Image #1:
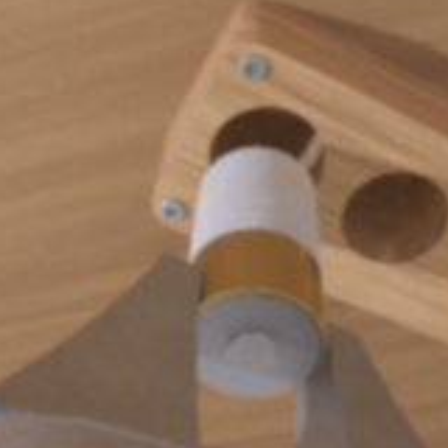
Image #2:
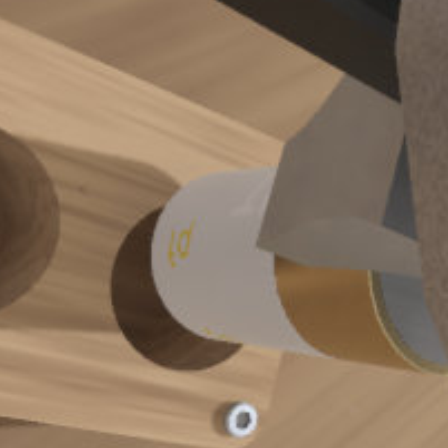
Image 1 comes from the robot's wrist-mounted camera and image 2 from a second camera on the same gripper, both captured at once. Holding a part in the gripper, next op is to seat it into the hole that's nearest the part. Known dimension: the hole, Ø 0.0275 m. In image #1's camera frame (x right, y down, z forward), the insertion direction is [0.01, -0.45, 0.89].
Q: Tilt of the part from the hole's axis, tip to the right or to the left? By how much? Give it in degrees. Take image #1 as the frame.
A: Right, 1 degree
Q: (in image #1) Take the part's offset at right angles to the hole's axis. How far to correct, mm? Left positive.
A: -2.1 mm
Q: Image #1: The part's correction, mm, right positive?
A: 2.1 mm
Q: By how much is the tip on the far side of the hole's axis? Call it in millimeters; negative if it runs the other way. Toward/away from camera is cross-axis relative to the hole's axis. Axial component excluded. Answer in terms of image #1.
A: 4.6
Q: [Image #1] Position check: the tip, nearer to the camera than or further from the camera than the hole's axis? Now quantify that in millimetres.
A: Further, 4.6 mm
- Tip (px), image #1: (257, 197)
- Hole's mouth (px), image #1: (266, 159)
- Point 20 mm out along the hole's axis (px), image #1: (267, 205)
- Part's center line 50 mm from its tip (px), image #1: (251, 348)
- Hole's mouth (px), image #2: (193, 286)
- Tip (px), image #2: (229, 256)
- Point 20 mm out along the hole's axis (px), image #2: (260, 291)
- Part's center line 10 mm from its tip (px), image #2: (265, 257)
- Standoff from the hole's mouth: 9.3 mm
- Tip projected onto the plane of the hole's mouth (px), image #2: (200, 255)
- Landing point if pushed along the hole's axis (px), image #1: (257, 176)
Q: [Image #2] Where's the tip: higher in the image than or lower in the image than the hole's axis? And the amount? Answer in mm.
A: Higher, 5.0 mm
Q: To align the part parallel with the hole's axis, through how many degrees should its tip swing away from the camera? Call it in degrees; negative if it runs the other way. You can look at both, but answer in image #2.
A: 1
